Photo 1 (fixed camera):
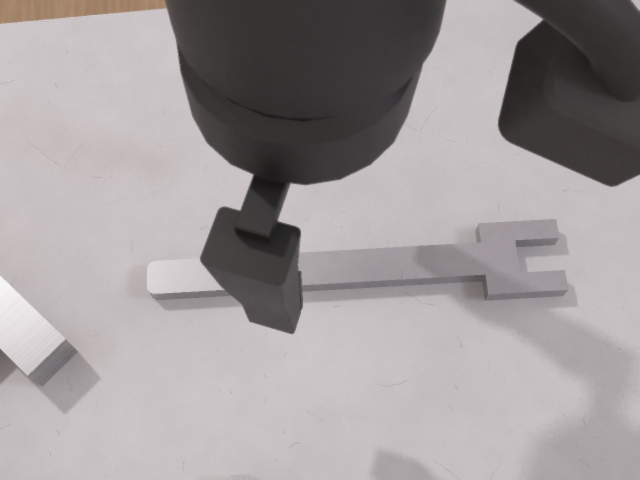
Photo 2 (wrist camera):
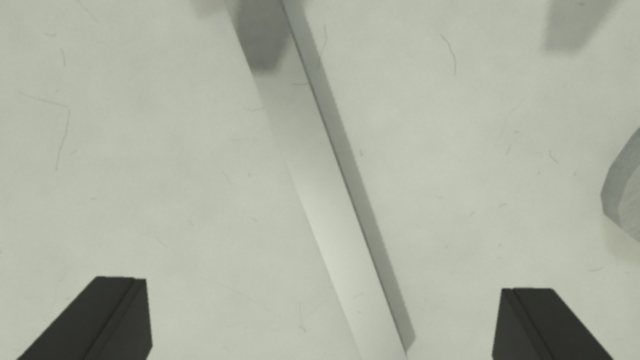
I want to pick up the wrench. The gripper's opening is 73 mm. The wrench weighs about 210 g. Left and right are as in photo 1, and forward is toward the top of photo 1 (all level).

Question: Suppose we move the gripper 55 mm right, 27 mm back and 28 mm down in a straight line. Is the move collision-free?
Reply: Yes
